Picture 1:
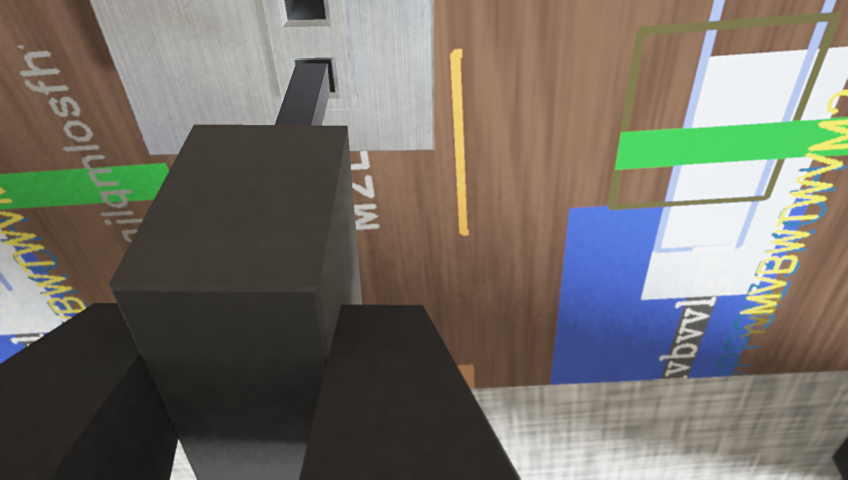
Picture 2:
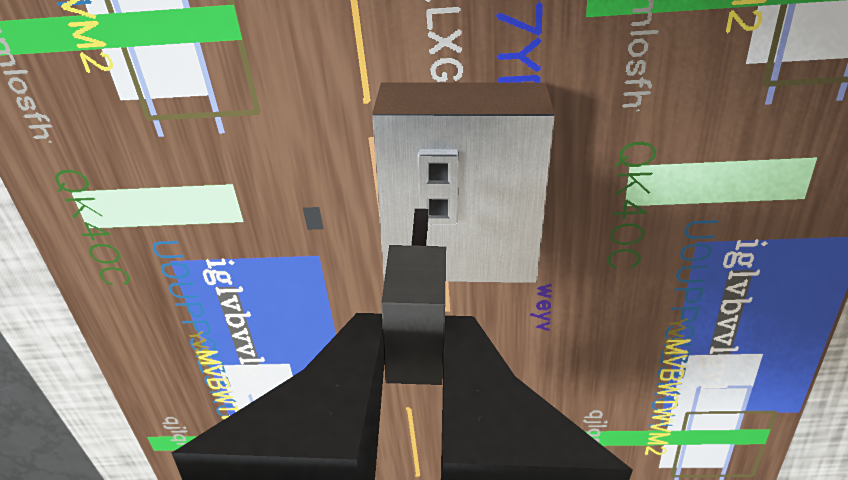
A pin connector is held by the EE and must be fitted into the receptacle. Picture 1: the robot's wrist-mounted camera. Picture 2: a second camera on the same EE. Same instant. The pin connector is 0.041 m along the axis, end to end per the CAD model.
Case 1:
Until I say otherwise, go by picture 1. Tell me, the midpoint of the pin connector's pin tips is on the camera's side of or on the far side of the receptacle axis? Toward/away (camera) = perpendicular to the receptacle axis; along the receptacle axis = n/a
Camera's side
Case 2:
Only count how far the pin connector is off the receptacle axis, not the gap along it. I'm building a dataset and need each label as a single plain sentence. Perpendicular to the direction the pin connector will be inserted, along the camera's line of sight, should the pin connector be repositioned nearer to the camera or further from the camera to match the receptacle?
It should be repositioned further from the camera.
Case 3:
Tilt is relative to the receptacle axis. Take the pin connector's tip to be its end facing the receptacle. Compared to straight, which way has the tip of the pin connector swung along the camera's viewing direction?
Away from the camera
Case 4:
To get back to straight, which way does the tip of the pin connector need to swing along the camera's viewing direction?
Toward the camera
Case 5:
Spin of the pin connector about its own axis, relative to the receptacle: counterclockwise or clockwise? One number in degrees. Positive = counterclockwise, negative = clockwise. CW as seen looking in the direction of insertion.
-1.5
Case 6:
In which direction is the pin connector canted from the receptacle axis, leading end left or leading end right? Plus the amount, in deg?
1.3 degrees right
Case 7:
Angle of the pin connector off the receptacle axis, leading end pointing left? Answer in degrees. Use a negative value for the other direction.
-1.3
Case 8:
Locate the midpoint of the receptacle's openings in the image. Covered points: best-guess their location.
(309, 42)
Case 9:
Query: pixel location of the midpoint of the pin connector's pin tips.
(318, 122)
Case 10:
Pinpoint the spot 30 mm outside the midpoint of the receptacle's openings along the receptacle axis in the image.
(276, 164)
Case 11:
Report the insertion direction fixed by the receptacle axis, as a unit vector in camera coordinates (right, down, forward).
[-0.01, -0.69, 0.72]
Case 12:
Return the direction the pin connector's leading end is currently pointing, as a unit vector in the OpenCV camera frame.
[0.00, -0.66, 0.76]
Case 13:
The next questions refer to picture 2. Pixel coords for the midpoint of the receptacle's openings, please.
(438, 191)
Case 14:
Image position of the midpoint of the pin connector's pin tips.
(421, 232)
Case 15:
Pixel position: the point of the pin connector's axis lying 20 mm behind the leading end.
(418, 282)
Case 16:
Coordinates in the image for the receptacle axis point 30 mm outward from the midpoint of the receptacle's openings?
(434, 250)
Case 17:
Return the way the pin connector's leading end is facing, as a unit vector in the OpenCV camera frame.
[0.04, -0.61, 0.79]
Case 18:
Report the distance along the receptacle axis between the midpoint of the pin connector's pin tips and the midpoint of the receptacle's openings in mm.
21.7 mm
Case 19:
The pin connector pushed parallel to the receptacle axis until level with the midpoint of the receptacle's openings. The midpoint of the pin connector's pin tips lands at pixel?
(425, 191)
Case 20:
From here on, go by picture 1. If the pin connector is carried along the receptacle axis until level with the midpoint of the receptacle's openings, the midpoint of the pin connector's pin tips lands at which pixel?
(335, 41)
